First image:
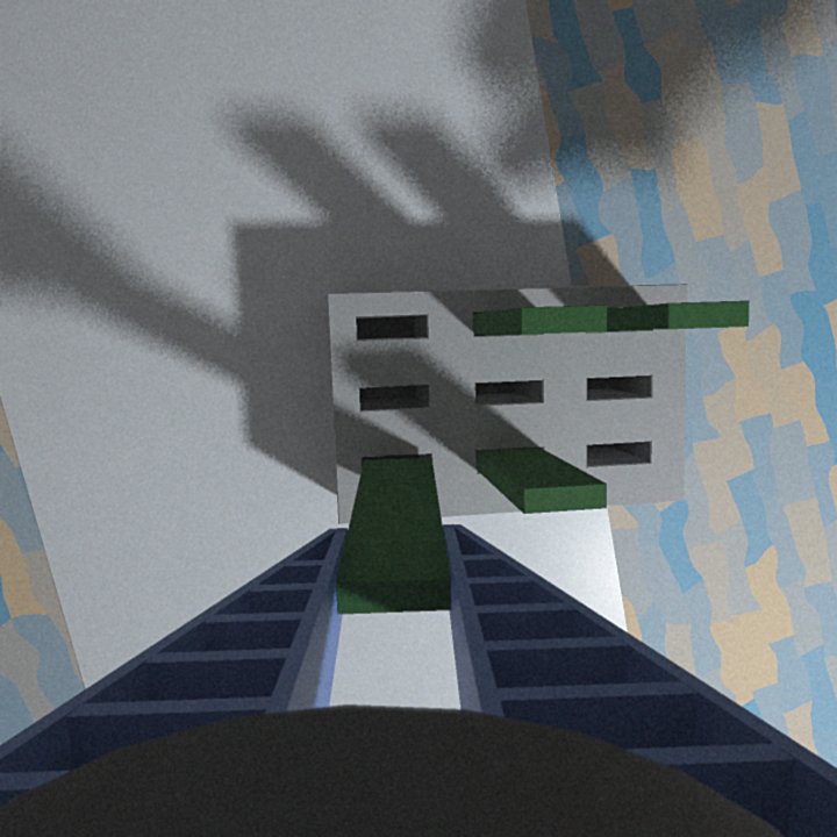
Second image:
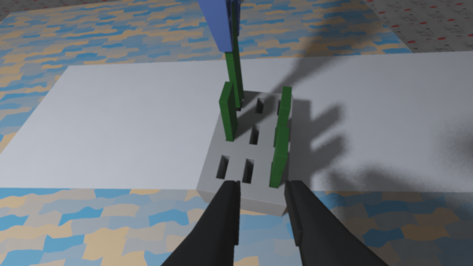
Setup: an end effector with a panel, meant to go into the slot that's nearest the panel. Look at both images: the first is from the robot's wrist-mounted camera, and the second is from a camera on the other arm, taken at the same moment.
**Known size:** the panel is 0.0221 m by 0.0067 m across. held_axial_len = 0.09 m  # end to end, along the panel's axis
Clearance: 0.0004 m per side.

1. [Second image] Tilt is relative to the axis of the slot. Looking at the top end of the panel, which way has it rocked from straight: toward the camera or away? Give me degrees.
Away from the camera, 7°

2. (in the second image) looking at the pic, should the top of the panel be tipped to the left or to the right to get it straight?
right

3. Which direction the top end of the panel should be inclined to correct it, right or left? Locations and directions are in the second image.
It should be inclined to the right.

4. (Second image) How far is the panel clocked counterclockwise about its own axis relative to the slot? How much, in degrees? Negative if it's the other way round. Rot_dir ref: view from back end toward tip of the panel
0

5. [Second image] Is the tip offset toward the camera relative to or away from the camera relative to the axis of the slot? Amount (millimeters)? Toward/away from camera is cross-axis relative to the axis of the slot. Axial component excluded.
0 mm

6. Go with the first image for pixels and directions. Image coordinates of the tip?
(398, 468)

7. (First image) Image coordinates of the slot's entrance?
(397, 466)

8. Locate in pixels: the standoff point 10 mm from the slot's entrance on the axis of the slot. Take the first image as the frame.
(400, 472)

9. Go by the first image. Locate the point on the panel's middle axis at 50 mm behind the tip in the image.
(396, 523)

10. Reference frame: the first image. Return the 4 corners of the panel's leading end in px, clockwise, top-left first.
(363, 459), (432, 457), (432, 477), (364, 479)

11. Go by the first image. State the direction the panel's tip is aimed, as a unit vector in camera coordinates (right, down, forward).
[-0.02, -0.20, 0.98]

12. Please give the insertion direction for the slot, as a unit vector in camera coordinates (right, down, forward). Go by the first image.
[-0.13, -0.12, 0.98]

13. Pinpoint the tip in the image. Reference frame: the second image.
(239, 100)

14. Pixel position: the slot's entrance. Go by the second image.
(239, 102)

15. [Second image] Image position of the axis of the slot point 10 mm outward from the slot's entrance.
(238, 96)

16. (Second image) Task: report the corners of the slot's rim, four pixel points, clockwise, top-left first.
(237, 95), (244, 95), (240, 111), (233, 110)

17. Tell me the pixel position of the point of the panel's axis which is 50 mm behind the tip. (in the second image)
(233, 57)

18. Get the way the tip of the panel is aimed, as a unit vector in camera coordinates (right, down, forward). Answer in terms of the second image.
[0.12, 0.65, 0.75]

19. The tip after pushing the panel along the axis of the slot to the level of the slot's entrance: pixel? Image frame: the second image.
(239, 102)

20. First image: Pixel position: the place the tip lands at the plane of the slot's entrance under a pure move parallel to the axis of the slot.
(397, 466)

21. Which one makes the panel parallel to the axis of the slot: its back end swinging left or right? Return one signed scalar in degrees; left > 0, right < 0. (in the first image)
-6

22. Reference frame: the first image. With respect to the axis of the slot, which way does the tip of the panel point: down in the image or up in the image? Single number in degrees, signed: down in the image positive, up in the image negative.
-5

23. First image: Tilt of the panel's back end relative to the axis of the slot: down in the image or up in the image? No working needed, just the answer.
down
